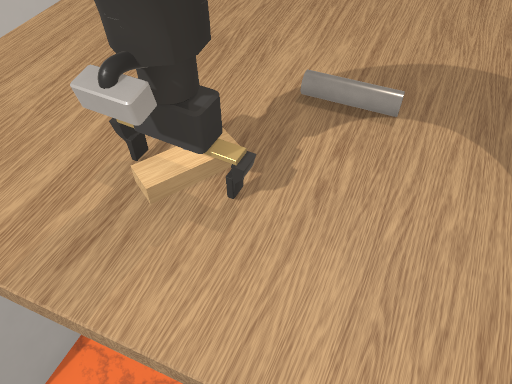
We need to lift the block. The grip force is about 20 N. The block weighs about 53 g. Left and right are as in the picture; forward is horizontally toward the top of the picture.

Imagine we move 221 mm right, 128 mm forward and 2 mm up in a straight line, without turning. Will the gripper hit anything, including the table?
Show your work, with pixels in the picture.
Path of the gripper's tip: (186, 172) to (378, 94)
Height above the table: 7 mm to 9 mm
After 198 mm, a finger hits the solid steel rod at (301, 86).
Answer: Yes.
